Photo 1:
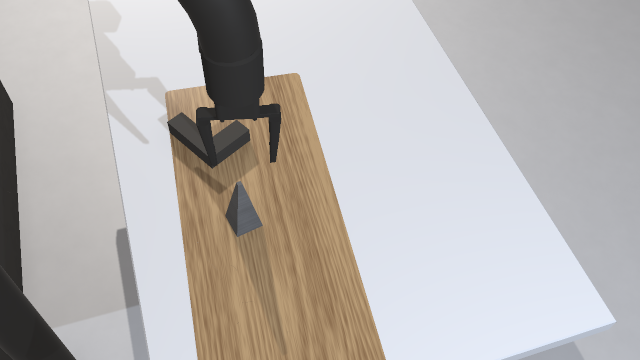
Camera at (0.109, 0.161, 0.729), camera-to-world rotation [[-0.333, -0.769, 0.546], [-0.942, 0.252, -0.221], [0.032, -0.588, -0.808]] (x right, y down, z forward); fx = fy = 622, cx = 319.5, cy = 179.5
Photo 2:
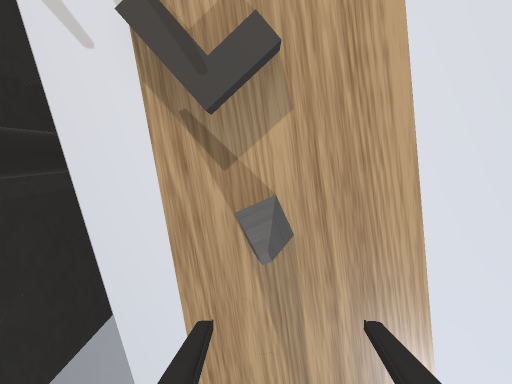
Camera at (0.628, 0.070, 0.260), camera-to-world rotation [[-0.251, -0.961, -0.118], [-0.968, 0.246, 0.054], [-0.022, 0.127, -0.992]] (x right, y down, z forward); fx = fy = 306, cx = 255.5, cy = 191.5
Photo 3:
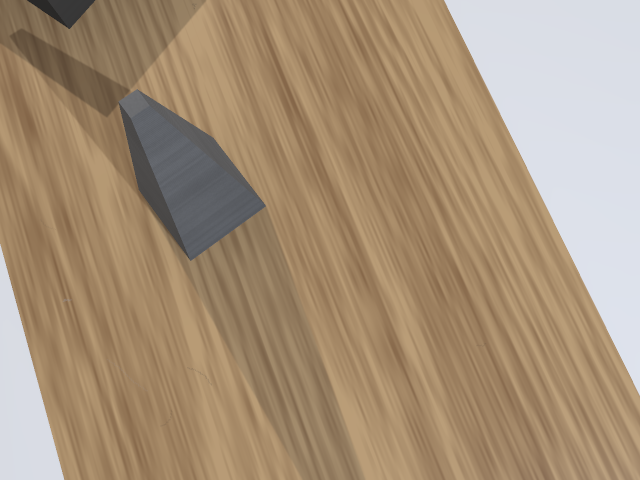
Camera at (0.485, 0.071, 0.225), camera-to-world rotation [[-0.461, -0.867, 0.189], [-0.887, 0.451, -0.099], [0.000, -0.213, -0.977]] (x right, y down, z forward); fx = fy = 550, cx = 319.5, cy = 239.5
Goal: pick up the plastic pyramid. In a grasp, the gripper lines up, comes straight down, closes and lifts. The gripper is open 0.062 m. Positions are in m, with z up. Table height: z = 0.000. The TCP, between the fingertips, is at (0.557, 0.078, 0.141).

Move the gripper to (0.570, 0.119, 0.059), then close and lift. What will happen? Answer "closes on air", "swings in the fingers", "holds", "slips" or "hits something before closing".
hits something before closing
